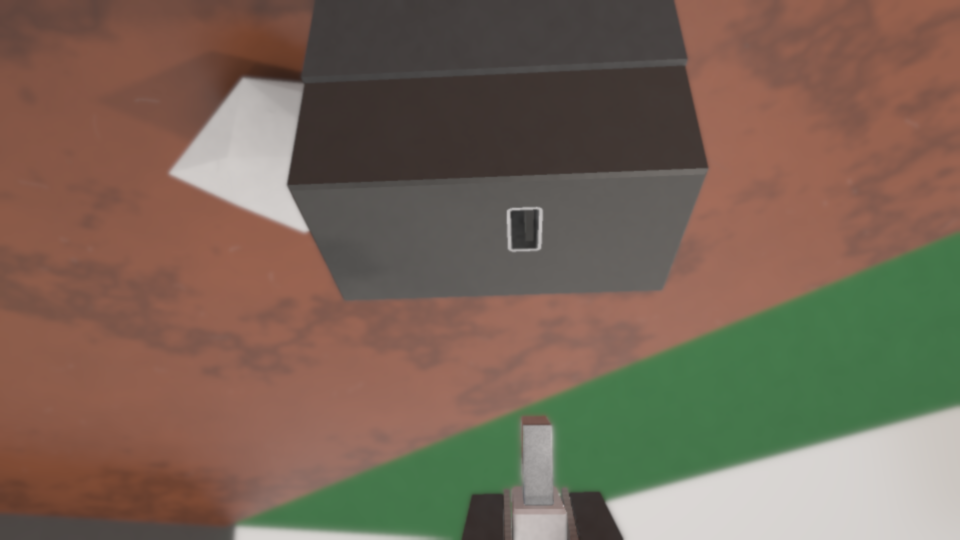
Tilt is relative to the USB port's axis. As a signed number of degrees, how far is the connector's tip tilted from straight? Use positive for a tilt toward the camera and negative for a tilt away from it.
+24.2°
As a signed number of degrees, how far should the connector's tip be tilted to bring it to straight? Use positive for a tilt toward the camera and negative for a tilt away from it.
-24.2°
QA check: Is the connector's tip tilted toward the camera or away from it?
The tip is tilted 24.2° toward the camera.
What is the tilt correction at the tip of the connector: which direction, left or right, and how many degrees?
Left, 1.9°
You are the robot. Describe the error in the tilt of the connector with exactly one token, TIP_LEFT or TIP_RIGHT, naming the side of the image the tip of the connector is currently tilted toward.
TIP_RIGHT
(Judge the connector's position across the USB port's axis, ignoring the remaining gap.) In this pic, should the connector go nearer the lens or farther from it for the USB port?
Nearer
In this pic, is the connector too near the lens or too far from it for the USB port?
Too far
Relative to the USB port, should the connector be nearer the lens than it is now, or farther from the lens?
Nearer
